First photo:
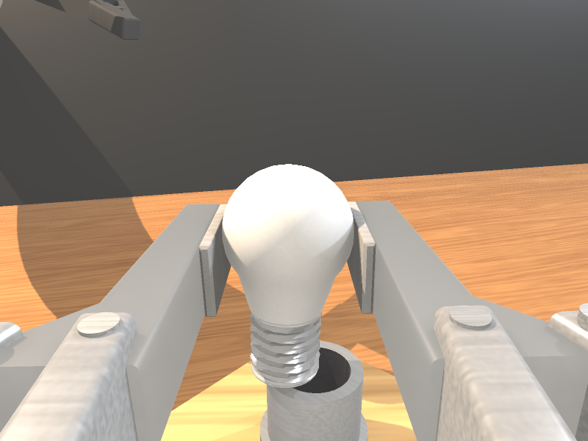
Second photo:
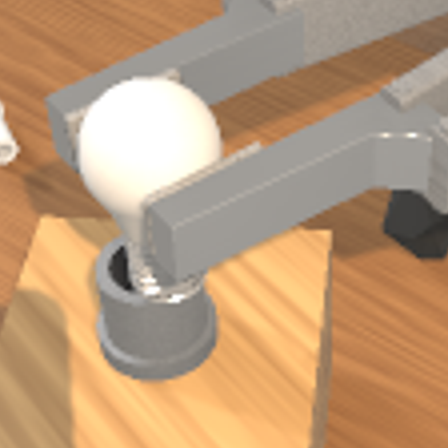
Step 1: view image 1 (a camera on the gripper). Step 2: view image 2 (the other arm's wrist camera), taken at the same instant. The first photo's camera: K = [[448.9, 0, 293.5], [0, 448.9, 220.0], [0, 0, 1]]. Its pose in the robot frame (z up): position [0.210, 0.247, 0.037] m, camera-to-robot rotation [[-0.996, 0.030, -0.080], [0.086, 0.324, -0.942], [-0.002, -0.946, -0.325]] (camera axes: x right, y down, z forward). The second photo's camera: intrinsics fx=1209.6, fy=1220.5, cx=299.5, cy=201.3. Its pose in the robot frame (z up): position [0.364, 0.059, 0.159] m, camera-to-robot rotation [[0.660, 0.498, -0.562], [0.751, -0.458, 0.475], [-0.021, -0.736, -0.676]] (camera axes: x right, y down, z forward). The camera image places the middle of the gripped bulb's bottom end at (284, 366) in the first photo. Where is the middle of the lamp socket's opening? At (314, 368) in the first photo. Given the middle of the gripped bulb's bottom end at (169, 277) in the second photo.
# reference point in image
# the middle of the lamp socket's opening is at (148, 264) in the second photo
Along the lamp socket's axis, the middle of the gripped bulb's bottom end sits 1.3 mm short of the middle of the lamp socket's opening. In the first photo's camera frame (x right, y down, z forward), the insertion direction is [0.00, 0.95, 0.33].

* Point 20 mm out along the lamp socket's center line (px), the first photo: (315, 296)
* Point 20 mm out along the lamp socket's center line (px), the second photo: (138, 197)
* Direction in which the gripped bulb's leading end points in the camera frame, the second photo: [0.04, 0.75, 0.66]
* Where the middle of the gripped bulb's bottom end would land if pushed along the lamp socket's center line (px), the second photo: (170, 281)
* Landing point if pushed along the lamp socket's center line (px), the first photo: (284, 371)

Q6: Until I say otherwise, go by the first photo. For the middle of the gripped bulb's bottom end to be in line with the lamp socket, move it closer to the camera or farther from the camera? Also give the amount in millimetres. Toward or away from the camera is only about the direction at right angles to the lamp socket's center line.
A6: Farther, 1.2 mm

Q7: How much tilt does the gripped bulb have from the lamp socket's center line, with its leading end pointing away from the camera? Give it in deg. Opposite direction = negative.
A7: -0.2

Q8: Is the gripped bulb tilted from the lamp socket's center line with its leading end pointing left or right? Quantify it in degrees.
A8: Left, 1.8 degrees

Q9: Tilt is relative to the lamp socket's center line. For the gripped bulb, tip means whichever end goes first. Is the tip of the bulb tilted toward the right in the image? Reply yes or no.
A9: no

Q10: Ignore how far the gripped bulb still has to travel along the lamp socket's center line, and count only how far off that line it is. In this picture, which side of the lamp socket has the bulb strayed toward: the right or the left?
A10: It has strayed toward the left.
